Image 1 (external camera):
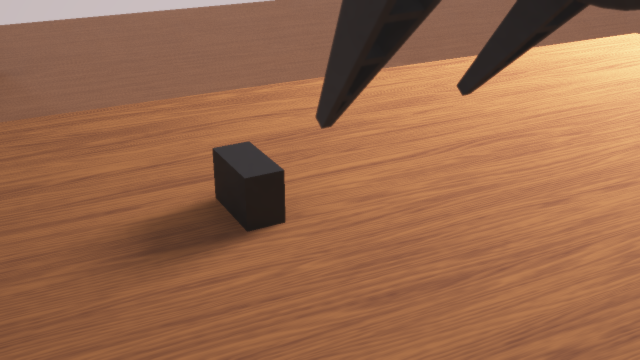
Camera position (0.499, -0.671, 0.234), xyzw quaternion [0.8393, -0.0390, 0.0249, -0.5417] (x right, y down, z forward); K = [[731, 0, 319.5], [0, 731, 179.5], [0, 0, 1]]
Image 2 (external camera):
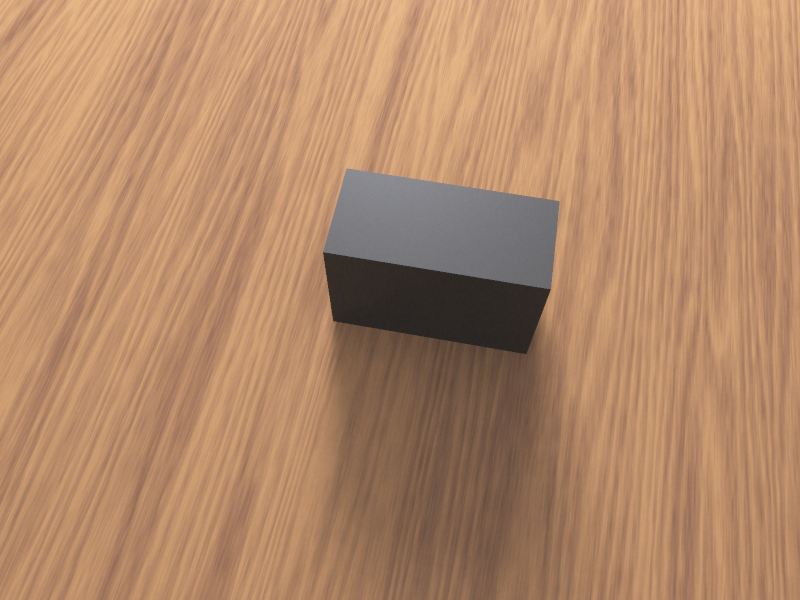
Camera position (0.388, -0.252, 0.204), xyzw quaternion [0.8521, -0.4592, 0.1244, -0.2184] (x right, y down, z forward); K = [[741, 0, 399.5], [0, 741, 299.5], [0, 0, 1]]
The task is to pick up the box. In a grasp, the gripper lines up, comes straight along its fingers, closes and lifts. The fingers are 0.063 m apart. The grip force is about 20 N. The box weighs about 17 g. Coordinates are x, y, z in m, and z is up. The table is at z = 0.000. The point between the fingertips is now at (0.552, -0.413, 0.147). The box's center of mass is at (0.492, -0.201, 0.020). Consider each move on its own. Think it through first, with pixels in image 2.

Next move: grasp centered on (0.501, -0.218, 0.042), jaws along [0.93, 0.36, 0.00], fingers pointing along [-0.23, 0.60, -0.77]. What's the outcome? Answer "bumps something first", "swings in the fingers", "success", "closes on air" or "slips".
Open fingertips: (500, 328) and (532, 136)
Their height above the table: 0.042 m
Way in: clear.
Between the pads: nothing. They close 0.001 m short of it.
Answer: closes on air

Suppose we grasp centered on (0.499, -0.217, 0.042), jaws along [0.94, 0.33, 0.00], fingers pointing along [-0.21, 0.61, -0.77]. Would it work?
Open fingertips: (491, 332) and (530, 140)
Their height above the table: 0.042 m
Way in: clear.
Between the pads: nothing. They close 0.001 m short of it.
Answer: No.
